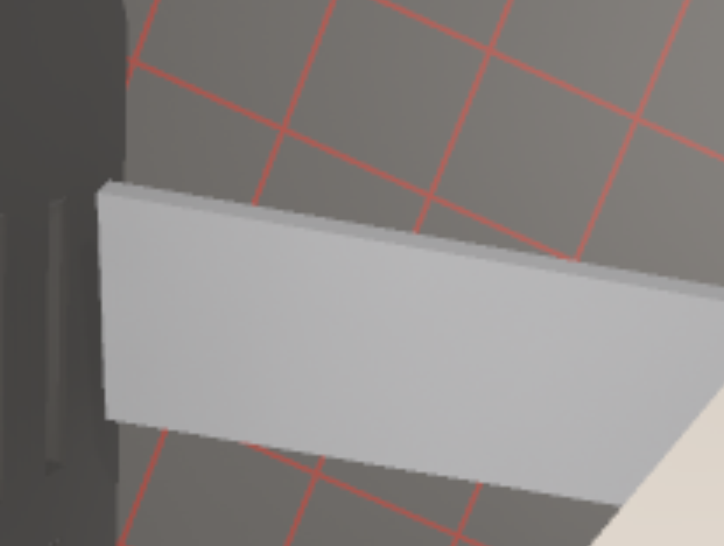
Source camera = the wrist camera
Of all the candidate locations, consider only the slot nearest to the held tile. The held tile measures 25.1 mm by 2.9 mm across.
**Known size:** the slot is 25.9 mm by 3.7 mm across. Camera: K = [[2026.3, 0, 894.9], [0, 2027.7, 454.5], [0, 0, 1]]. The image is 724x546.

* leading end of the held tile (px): [105, 302]
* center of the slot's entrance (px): [57, 337]
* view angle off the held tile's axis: 71°
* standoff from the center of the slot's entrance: 3 mm
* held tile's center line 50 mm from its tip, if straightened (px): [611, 356]
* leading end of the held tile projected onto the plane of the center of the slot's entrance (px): [70, 298]

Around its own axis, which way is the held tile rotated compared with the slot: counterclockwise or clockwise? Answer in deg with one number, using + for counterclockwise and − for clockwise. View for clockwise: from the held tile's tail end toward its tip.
18

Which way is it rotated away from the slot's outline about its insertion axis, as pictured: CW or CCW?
CCW

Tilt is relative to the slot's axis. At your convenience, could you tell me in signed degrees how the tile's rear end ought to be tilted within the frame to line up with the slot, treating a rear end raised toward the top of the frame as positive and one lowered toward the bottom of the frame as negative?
+4°

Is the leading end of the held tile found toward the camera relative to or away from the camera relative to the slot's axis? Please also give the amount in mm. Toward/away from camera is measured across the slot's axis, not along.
away, 2 mm
